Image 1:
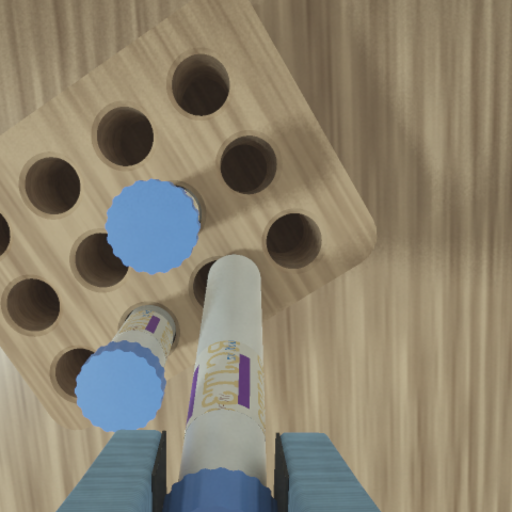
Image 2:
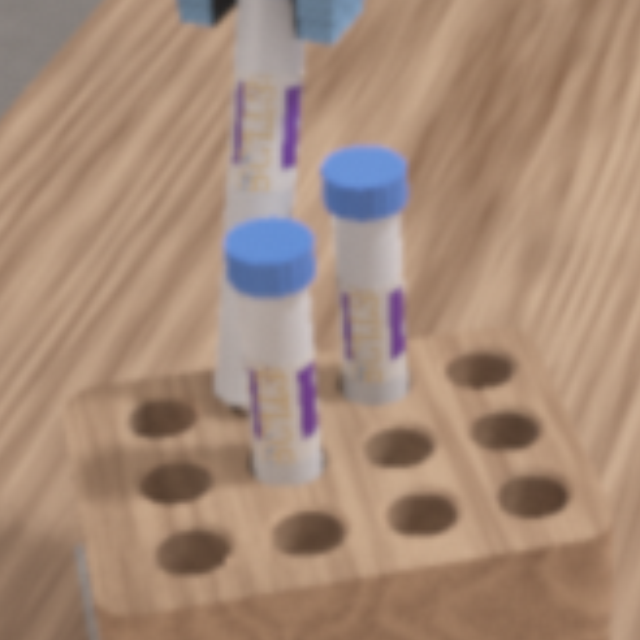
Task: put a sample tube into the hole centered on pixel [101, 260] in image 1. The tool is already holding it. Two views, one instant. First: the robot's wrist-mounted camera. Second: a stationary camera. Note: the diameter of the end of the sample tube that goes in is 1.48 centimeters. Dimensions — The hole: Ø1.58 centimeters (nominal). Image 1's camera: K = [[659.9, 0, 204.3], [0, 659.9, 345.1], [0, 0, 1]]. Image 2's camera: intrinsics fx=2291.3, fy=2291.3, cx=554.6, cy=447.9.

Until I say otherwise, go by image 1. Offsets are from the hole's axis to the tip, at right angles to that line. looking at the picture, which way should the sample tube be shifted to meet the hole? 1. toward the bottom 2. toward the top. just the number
2

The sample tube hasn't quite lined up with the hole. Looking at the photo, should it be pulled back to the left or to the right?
It should be pulled back to the left.

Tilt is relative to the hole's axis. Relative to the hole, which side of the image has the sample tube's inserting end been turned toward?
Right

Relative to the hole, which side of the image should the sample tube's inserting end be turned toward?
Left

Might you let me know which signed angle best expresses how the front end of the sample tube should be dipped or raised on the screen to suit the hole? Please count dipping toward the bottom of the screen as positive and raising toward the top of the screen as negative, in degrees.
+15.1°

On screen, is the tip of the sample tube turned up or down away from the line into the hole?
up

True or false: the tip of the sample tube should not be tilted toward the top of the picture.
True
